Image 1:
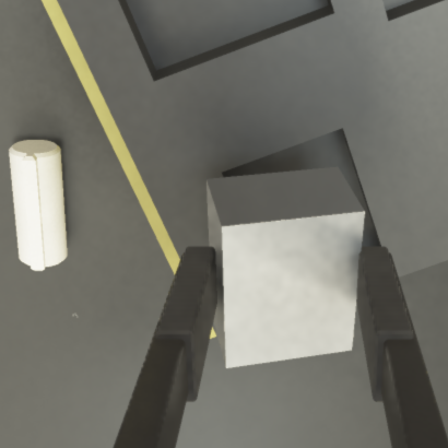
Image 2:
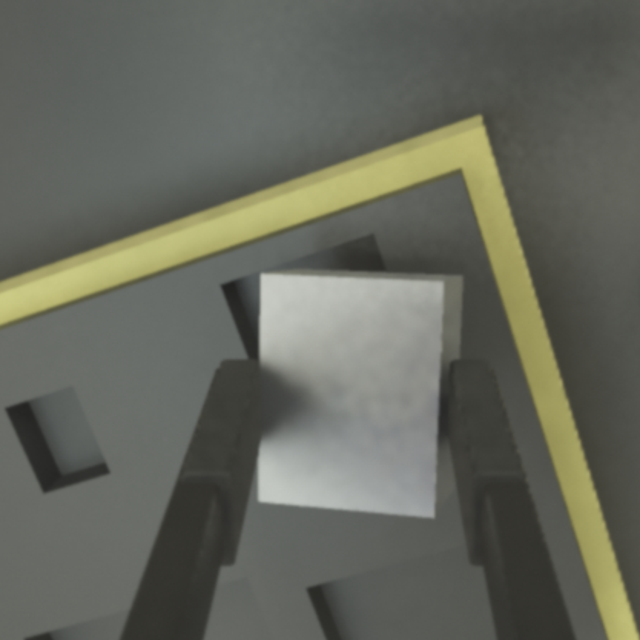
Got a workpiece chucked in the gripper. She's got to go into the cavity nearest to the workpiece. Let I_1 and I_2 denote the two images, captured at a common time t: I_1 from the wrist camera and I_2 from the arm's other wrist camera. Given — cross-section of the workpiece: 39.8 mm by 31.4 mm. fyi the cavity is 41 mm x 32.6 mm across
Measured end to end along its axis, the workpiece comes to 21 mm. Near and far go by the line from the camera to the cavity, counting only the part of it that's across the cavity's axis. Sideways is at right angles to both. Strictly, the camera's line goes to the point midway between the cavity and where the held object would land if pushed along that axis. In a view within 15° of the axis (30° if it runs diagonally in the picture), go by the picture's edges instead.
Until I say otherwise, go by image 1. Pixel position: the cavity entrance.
[307, 219]

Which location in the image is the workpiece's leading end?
[272, 243]

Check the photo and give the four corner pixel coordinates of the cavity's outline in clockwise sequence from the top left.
[221, 172], [342, 127], [387, 263], [275, 302]

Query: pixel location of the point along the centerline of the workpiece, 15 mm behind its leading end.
[286, 278]

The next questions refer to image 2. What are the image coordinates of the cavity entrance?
[330, 355]

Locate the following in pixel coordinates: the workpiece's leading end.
[375, 379]

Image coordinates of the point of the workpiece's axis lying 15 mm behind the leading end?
[355, 390]

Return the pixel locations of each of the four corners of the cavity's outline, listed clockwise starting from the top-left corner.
[219, 284], [373, 233], [439, 424], [290, 468]

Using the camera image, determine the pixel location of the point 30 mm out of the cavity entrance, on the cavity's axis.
[308, 400]

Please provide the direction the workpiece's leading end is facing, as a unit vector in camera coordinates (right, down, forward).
[0.24, -0.16, 0.96]

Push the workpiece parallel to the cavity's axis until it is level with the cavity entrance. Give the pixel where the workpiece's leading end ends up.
[381, 358]

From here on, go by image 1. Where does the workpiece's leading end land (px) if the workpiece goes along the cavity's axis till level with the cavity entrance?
[268, 219]

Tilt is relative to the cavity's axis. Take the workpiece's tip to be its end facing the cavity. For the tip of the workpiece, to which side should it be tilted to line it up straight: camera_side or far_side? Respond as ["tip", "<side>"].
["tip", "far_side"]

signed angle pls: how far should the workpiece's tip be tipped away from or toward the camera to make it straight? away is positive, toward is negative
+10°

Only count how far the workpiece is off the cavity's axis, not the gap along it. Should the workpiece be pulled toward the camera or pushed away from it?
pushed

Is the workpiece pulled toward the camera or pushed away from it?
pulled

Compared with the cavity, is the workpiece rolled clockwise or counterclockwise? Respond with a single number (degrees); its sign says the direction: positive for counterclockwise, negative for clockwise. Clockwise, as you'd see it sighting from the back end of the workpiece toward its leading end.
-19

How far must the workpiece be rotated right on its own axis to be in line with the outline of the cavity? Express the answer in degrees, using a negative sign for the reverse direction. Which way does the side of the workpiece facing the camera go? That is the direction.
-19

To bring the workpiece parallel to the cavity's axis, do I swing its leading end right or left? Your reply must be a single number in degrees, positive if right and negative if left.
7
